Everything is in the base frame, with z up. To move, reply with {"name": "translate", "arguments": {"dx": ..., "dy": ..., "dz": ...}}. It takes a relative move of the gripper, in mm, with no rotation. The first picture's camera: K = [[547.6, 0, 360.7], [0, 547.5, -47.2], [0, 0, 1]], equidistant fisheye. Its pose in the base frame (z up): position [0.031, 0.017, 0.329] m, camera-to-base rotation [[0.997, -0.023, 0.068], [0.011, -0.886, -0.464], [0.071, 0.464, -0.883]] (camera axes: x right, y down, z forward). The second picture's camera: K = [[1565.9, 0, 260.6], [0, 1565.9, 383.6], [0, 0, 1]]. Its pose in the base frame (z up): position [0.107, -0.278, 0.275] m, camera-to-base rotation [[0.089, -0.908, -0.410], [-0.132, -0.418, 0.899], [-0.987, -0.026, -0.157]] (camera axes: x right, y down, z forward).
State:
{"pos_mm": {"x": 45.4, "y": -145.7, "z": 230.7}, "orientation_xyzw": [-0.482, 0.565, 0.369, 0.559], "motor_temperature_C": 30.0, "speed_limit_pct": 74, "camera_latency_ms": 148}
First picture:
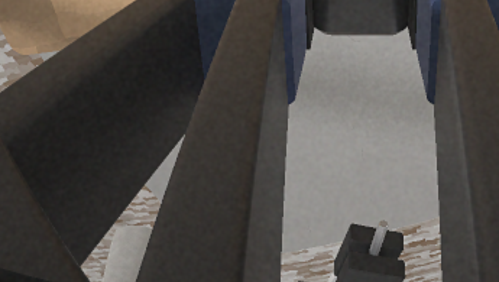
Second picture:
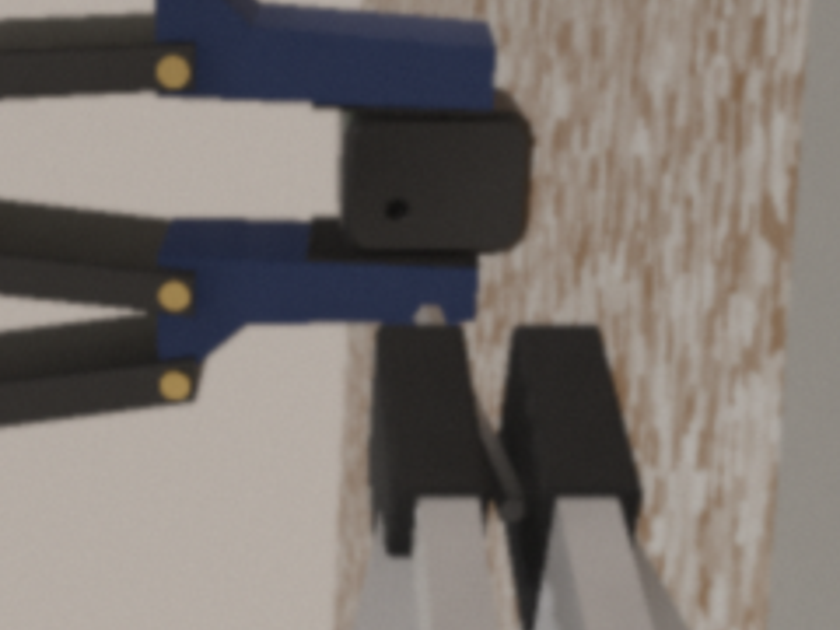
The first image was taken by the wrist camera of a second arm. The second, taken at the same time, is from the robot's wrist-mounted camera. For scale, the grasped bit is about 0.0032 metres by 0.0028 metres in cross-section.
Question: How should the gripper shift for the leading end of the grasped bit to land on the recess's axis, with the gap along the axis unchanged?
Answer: {"name": "translate", "arguments": {"dx": -10.3, "dy": -0.5, "dz": -3.8}}

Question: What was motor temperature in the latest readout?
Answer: 30.0 C

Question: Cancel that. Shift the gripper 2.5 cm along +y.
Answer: {"name": "translate", "arguments": {"dx": 0.0, "dy": 25.0, "dz": 0.0}}
